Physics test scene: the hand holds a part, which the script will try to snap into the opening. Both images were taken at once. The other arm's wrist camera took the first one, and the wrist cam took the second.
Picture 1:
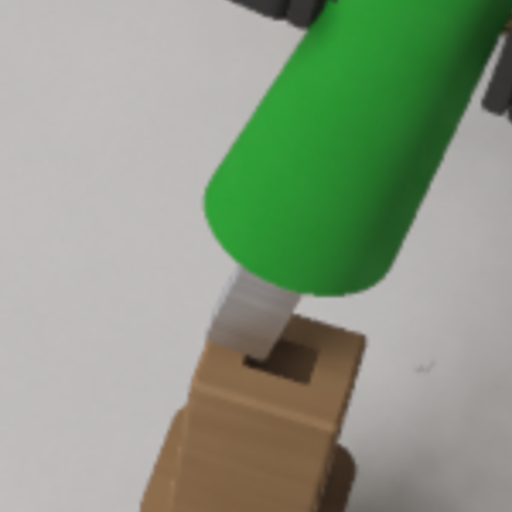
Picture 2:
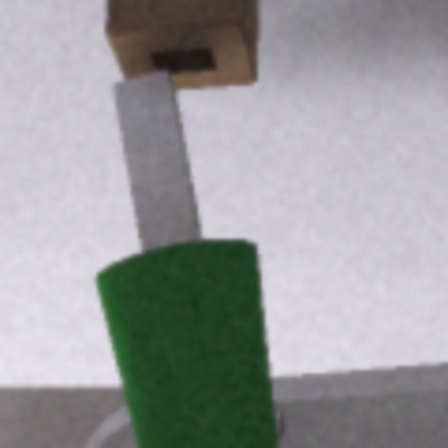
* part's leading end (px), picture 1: (238, 334)
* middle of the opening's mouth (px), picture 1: (281, 357)
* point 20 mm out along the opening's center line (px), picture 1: (328, 163)
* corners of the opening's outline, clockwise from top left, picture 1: (253, 330), (320, 350), (308, 385), (241, 365)
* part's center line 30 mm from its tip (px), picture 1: (374, 90)
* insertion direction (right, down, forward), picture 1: [-0.06, 0.61, 0.79]
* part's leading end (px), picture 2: (143, 83)
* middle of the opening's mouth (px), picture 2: (183, 61)
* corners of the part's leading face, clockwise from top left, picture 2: (112, 83), (166, 68), (174, 83), (121, 97)
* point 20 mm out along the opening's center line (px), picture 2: (178, 300)
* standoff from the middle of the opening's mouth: 1.5 mm
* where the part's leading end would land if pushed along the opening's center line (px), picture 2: (144, 66)
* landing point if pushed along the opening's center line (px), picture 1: (235, 347)
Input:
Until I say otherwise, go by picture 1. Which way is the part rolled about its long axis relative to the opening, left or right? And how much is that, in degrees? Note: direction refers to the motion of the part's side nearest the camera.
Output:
right, 3 deg
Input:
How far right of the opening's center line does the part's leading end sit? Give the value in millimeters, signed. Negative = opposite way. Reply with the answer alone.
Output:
-3.3
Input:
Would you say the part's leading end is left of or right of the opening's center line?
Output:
left
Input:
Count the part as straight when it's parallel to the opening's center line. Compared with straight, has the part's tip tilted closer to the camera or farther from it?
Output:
Farther from the camera.
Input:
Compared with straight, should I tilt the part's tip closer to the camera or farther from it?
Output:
Closer to the camera.
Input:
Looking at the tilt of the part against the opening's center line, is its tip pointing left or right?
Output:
left
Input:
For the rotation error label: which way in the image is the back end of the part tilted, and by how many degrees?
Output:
Right, 9°
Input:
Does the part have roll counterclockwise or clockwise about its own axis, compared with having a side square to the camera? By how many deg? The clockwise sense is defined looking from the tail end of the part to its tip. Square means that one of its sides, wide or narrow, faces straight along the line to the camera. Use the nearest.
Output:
counterclockwise, 10 deg
